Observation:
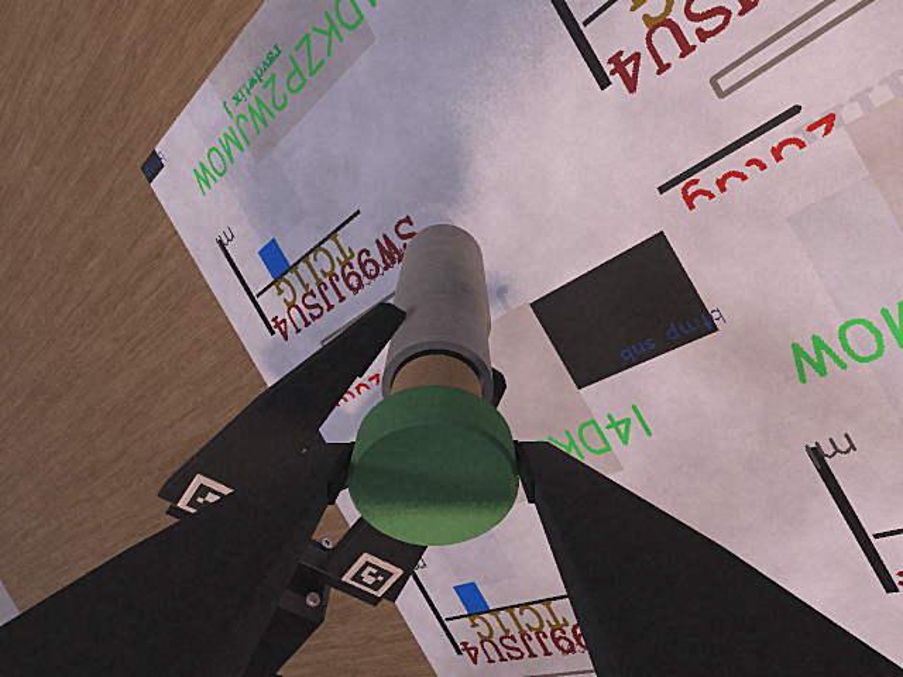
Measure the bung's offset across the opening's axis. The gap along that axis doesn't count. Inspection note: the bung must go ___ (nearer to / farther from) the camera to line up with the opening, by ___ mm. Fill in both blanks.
Farther from, 2 mm

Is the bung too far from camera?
No

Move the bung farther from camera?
Yes
